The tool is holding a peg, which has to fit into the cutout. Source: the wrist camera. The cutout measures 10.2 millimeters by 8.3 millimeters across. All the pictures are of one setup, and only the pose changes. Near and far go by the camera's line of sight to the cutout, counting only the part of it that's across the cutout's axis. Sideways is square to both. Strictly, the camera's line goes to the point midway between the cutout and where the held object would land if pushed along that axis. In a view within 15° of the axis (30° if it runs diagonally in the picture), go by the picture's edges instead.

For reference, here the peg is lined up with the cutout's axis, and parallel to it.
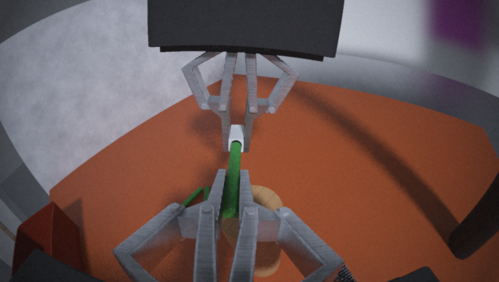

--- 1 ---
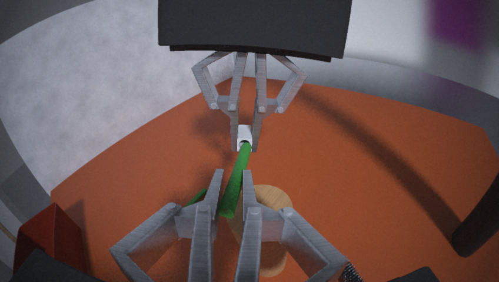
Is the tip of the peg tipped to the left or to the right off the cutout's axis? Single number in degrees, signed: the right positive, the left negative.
8.6

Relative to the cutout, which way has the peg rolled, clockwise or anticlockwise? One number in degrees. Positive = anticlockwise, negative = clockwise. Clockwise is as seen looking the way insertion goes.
-8.2
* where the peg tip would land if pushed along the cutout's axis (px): x=246, y=145
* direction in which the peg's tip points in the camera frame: [0.13, -0.40, 0.91]
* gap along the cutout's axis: 3.5 mm

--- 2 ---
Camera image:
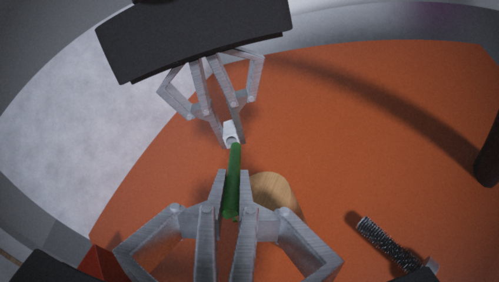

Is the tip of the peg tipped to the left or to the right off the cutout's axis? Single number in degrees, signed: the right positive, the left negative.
4.3

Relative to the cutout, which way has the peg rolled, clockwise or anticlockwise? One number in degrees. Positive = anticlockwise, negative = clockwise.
11.9
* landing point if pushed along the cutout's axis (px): x=235, y=140
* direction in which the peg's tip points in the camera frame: [-0.02, -0.41, 0.91]
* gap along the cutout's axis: 10.1 mm

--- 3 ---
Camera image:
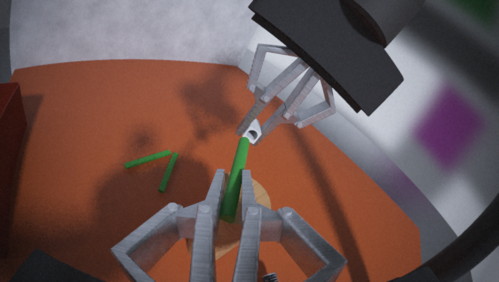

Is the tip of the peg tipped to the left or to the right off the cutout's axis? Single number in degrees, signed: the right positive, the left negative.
7.0

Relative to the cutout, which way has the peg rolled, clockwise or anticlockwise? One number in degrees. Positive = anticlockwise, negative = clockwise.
2.8
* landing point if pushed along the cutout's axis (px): x=244, y=135
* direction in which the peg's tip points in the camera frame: [0.10, -0.51, 0.85]
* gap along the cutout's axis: 12.5 mm

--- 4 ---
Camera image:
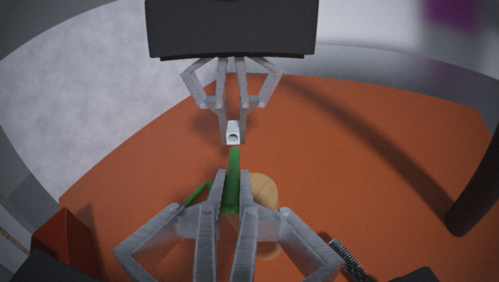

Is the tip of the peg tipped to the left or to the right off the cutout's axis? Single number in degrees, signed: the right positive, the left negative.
0.7
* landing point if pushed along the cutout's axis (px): x=235, y=139
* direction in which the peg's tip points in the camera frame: [-0.05, -0.32, 0.95]
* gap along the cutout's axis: 24.2 mm

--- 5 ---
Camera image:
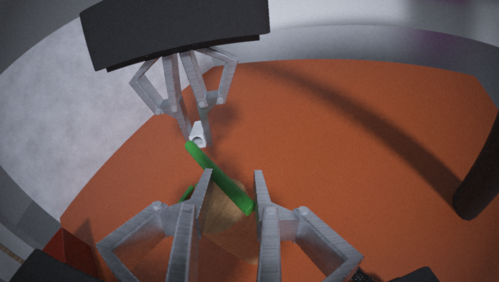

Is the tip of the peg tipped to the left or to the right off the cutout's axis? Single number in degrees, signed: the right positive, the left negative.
-33.4

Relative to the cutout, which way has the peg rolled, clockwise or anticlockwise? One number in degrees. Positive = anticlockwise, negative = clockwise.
5.7
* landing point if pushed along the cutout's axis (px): x=192, y=137
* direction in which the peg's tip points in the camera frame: [-0.64, -0.44, 0.64]
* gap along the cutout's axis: 13.7 mm

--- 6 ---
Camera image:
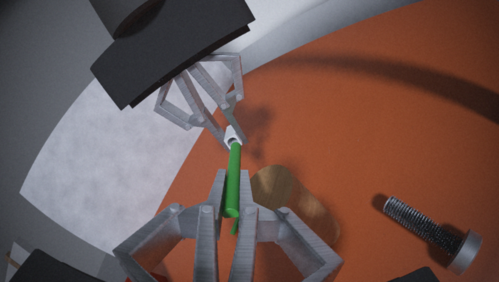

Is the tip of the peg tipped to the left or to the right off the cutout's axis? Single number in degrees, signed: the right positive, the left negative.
0.0

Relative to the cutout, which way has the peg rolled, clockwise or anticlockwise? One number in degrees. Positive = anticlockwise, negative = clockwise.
-20.7
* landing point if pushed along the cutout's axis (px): x=236, y=139
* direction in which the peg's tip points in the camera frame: [-0.02, -0.41, 0.91]
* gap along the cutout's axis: 13.6 mm

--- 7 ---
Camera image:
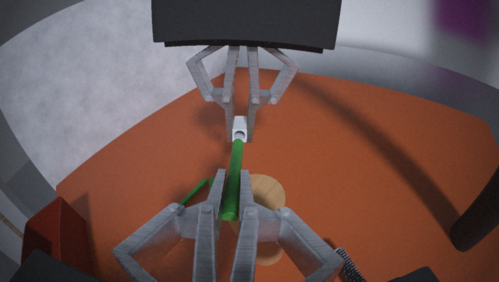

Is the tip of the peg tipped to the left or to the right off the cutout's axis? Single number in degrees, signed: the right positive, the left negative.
0.7

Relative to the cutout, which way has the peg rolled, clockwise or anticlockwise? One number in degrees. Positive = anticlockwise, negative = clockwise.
-1.1
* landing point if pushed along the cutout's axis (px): x=238, y=137
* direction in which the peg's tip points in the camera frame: [0.01, -0.48, 0.88]
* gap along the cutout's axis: 11.2 mm
